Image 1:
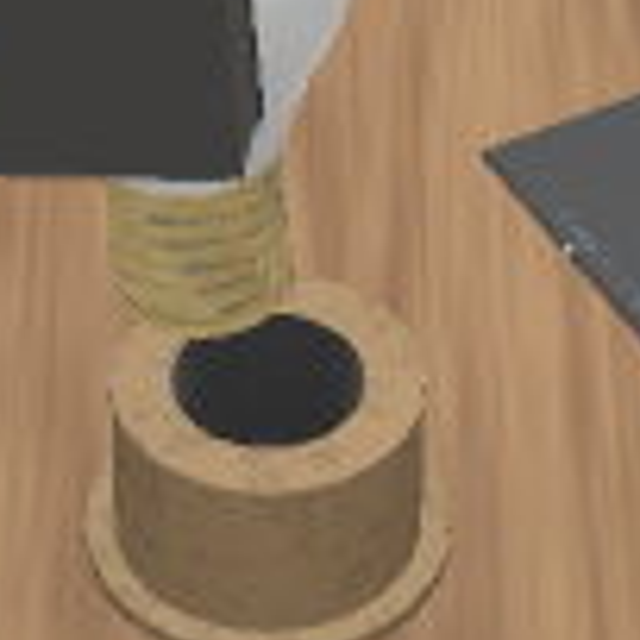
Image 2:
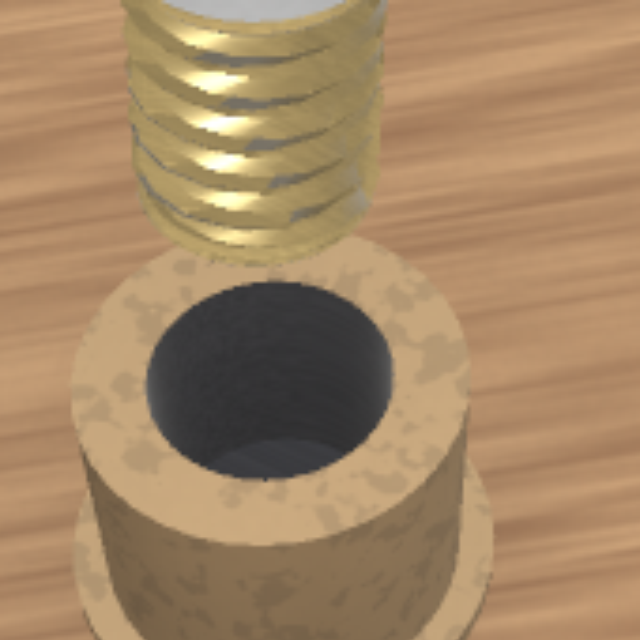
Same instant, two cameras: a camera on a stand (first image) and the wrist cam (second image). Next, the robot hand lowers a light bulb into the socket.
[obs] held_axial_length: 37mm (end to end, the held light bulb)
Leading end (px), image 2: (255, 188)
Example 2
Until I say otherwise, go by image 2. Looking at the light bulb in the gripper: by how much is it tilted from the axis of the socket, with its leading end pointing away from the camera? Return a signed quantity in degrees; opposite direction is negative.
-5
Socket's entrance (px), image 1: (268, 379)
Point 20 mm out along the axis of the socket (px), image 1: (268, 151)
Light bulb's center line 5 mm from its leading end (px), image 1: (198, 224)
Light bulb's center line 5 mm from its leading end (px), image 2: (255, 89)
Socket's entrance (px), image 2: (269, 378)
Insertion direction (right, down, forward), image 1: [-0.01, 0.81, 0.59]
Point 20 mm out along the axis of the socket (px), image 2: (240, 21)
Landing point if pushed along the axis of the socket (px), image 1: (206, 374)
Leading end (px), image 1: (205, 285)
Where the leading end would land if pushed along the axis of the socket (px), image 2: (265, 316)
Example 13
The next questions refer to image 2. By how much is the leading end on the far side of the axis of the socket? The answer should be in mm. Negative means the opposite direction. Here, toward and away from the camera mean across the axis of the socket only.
4.1
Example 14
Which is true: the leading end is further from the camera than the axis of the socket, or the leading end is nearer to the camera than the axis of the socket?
Further
